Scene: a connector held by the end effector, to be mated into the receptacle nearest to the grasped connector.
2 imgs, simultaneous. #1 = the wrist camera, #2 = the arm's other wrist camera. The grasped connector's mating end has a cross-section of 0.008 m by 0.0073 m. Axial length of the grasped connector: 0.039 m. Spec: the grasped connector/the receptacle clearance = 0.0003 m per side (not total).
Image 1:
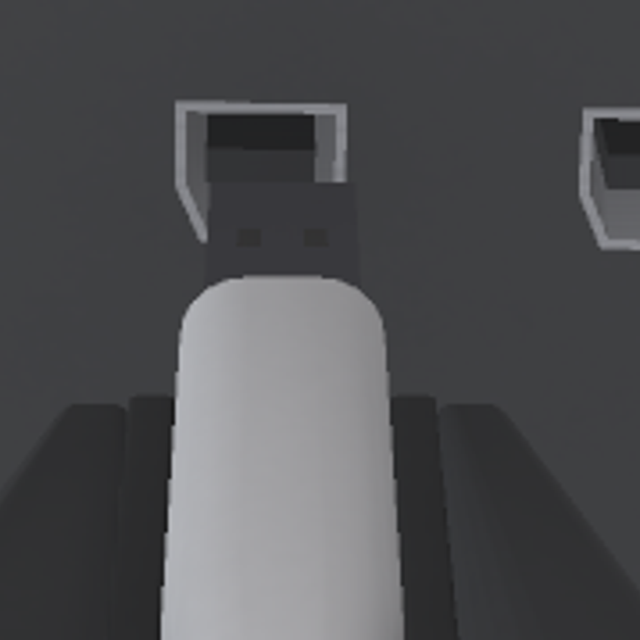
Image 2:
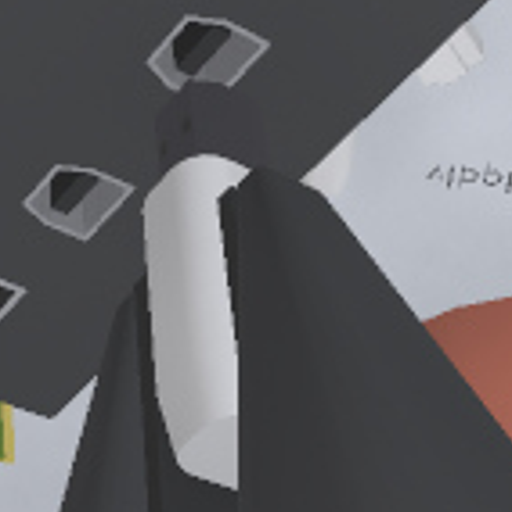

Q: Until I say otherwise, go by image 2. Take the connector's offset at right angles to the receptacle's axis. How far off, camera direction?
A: 1.0 mm too far from the camera.
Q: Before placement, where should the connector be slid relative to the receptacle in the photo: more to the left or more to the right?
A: It should be slid more to the right.
